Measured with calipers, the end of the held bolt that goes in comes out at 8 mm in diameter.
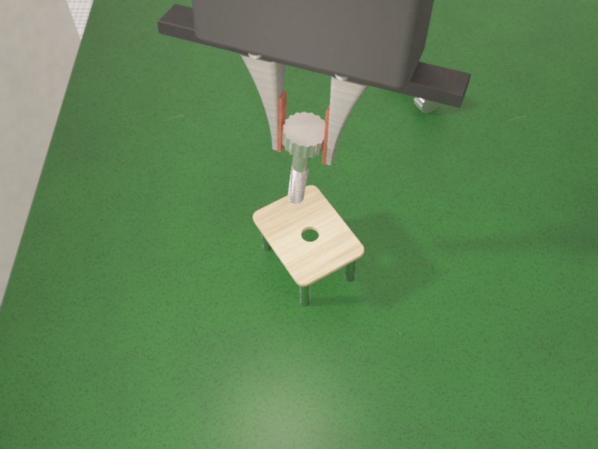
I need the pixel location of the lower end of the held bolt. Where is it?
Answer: (295, 197)
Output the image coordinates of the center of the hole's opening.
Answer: (310, 234)
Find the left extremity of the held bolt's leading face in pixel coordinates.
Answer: (287, 197)
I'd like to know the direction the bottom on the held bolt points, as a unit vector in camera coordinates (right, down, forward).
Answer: [-0.09, 0.54, 0.84]
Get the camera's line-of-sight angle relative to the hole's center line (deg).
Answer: 33.5°
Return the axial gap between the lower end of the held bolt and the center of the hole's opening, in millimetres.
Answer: 24.0 mm
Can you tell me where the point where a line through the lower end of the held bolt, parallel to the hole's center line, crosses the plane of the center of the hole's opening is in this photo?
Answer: (296, 225)
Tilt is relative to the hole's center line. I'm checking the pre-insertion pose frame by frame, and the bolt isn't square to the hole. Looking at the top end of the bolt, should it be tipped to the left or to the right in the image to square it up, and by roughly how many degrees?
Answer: To the left, about 5.8°
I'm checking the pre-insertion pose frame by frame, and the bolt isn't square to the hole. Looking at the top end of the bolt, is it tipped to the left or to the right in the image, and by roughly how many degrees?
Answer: To the right, about 5.8°
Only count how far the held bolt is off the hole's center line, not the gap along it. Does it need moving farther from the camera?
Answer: No.
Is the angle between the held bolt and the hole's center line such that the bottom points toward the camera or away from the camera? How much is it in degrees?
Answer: away, 2.0°
